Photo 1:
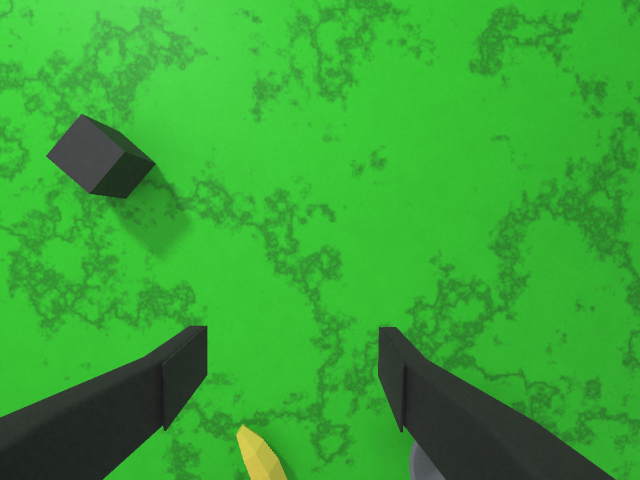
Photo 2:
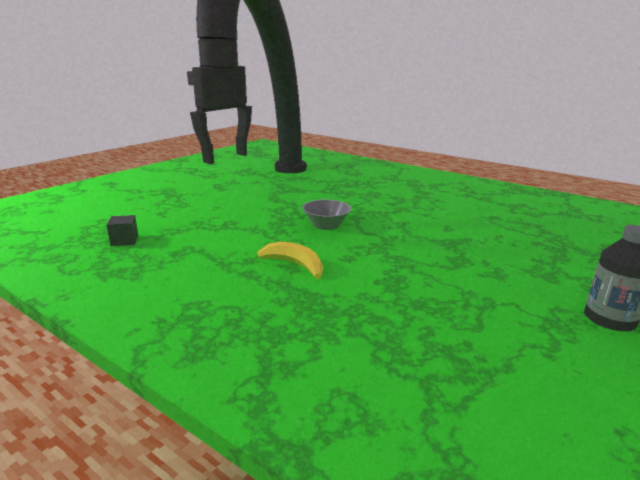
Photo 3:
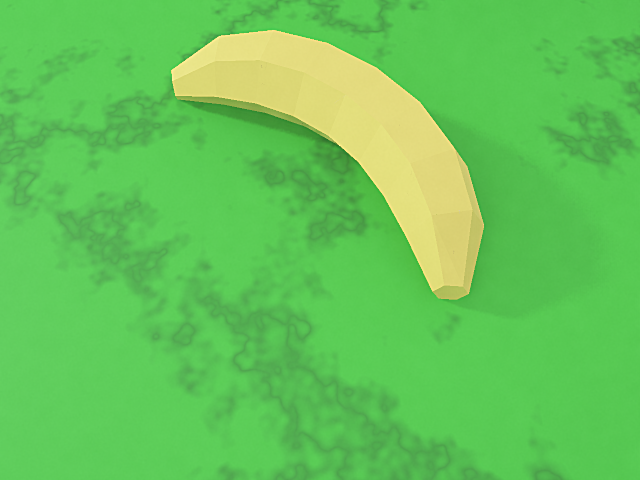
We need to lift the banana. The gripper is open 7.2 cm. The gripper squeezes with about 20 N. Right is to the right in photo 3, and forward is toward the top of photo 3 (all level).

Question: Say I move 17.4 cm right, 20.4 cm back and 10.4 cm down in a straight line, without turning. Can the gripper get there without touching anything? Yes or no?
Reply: Yes
